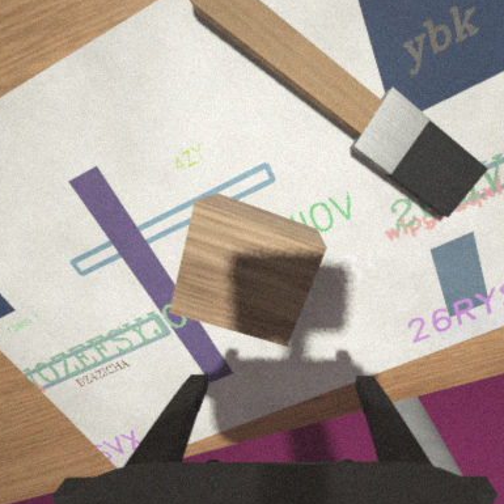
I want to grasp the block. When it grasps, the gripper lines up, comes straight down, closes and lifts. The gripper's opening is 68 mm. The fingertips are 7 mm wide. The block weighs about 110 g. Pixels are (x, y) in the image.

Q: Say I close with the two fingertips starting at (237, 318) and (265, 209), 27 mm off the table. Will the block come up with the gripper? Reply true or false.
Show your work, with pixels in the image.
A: Way in: clear.
The fingers overlap it by 21 mm from their tips.
Width at the pads: 59 mm
Once gripped, the pads press on it head-on.
Weight: about 110 g
Center of mass: (250, 266), 2 mm horizontally from the middle of where it's gripped
The pads can hold that.
Answer: true
